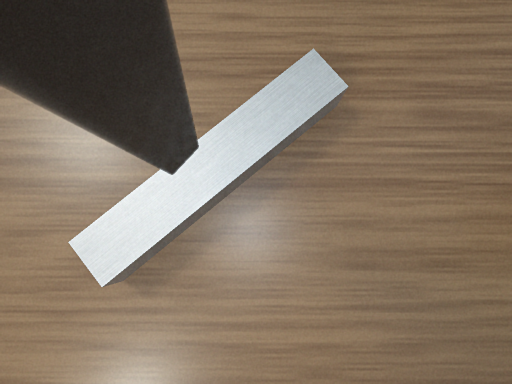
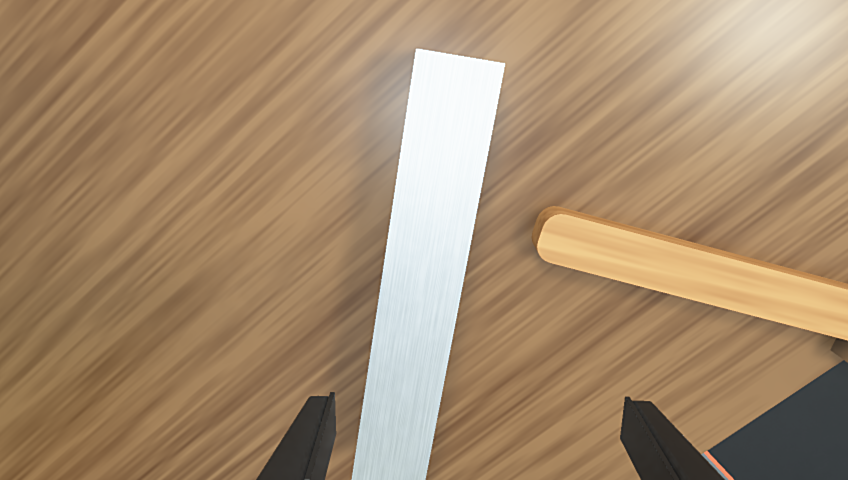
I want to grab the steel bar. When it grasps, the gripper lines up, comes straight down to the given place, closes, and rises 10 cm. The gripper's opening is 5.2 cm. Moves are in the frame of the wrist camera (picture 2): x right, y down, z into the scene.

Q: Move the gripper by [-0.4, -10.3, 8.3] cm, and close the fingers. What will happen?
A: The fingers miss it, and close on air.

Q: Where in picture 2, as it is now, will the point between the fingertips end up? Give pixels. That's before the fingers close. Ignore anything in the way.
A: [442, 17]

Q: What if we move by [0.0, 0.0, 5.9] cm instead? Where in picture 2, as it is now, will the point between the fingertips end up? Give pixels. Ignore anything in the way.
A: [459, 353]

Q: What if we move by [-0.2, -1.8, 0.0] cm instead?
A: [467, 315]

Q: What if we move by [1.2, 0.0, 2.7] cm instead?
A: [519, 381]

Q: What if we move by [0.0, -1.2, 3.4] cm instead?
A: [465, 321]

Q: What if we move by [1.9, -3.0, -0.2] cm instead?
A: [584, 252]

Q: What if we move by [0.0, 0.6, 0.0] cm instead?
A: [478, 451]

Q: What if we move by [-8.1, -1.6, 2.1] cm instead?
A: [96, 312]
